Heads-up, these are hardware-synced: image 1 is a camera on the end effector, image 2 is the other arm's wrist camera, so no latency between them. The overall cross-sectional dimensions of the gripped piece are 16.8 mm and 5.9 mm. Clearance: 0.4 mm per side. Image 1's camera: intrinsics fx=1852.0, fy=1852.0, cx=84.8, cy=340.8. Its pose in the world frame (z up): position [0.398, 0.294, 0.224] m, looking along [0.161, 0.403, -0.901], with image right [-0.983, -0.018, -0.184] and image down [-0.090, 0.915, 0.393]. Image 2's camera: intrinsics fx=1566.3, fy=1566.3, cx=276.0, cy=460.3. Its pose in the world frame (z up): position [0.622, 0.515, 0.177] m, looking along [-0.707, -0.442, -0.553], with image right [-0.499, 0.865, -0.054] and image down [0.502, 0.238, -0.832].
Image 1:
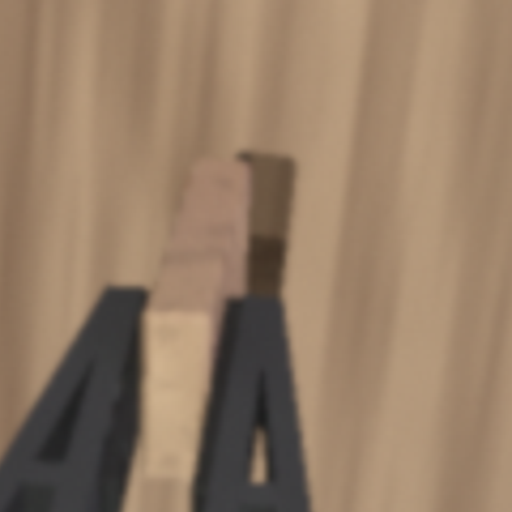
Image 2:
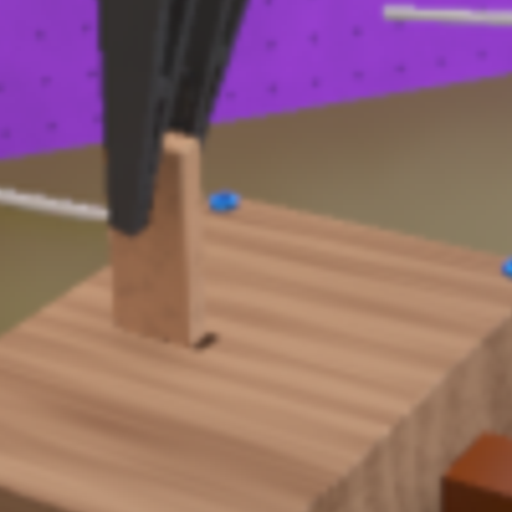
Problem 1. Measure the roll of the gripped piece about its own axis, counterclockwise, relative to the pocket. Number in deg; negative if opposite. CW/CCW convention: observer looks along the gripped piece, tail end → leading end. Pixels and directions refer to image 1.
3.1
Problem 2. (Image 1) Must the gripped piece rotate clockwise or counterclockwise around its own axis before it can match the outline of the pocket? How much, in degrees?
Clockwise, 3.1 degrees
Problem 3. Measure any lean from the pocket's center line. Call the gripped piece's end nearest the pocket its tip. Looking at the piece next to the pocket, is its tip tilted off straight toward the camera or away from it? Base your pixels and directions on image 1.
Its tip is tilted off toward the camera.
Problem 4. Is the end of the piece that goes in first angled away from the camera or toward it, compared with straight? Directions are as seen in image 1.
toward
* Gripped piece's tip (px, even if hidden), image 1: (220,231)
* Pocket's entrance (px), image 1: (257,230)
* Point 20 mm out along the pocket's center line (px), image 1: (237,300)
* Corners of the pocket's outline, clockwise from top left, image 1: (235,149), (298,157), (279,309), (219,301)
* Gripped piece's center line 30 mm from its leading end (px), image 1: (185,356)
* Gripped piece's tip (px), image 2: (159,332)
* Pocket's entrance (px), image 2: (174,333)
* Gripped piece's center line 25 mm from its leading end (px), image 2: (153,208)
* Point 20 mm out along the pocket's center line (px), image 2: (164,236)
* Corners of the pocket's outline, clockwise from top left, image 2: (126,330), (147,315), (223,336), (202,352)
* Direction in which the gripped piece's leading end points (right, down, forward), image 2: [0.00, 0.82, 0.57]
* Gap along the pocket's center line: 2.1 mm
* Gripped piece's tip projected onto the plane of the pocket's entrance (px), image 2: (160,342)
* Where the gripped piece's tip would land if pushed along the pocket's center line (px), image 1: (222,224)
